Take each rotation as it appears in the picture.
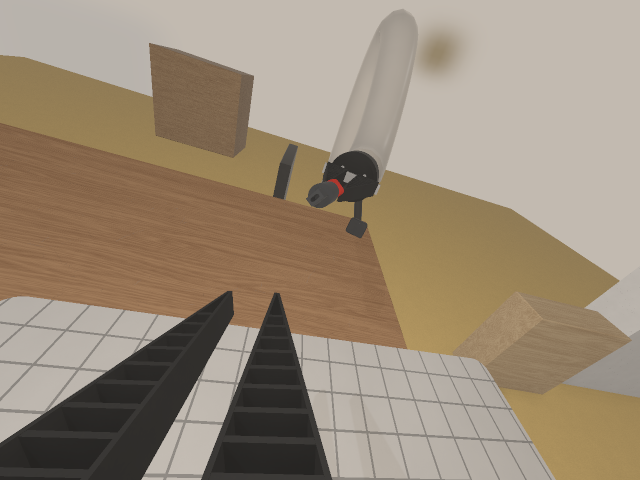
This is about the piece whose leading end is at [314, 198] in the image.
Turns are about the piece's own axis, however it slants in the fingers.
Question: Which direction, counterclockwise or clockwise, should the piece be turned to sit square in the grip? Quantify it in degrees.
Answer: 31 deg counterclockwise
